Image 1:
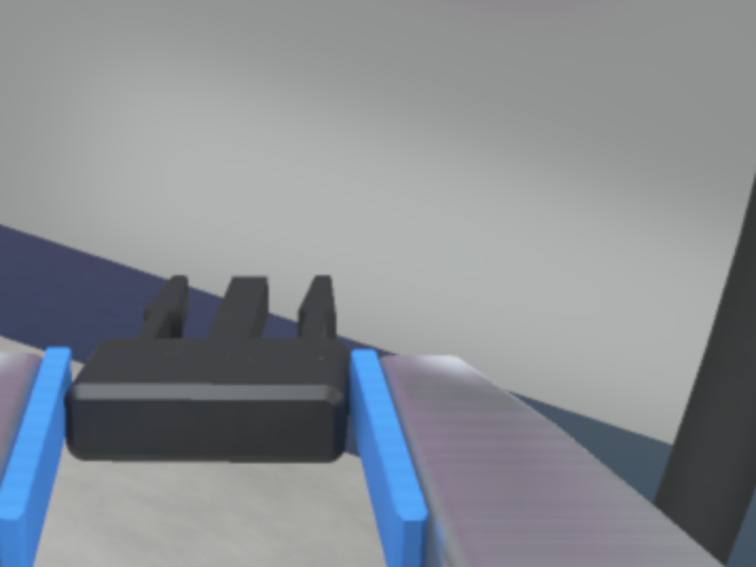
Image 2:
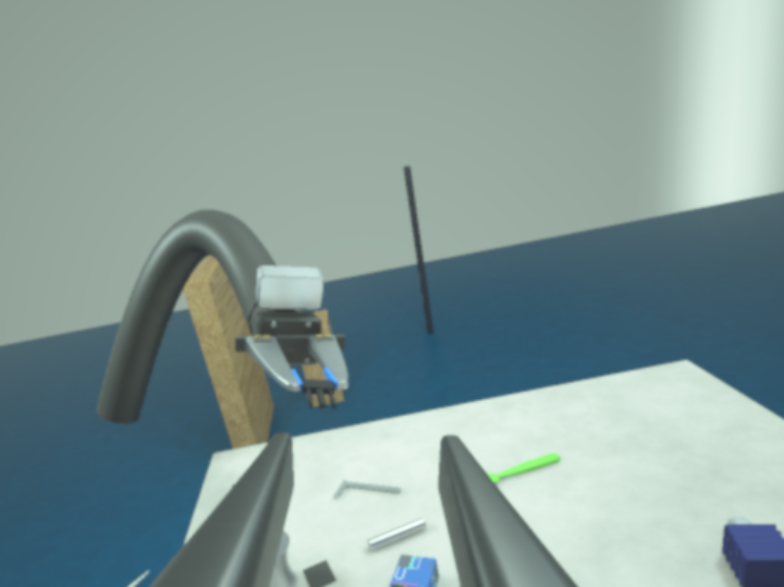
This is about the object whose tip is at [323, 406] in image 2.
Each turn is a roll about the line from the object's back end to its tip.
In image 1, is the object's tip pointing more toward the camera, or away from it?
Away

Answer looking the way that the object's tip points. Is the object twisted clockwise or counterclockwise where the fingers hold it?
Counterclockwise

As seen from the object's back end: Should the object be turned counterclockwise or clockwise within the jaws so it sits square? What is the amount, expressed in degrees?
Clockwise, 2.4°

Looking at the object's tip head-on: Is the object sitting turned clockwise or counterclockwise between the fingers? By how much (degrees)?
Clockwise, 2.4°
